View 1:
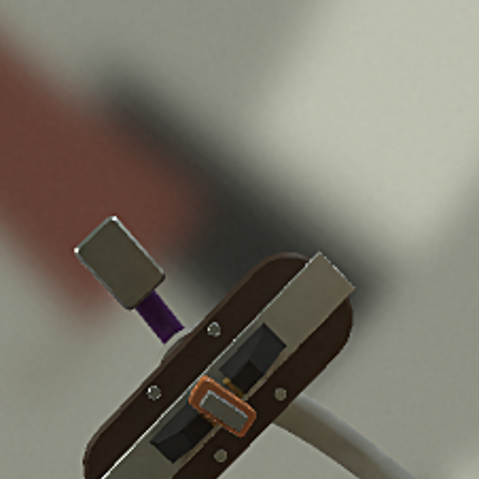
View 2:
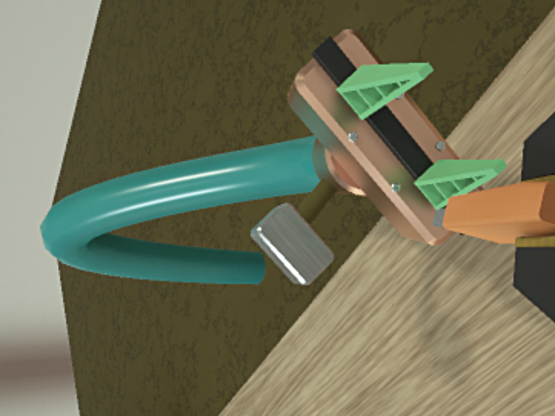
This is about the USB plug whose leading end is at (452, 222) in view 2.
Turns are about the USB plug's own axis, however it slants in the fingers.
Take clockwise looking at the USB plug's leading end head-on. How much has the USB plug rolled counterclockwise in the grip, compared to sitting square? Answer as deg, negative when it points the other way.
9.7
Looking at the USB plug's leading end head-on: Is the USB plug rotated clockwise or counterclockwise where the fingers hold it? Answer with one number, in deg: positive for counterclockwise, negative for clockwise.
9.7
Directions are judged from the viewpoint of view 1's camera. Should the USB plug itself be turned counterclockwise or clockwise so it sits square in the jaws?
clockwise
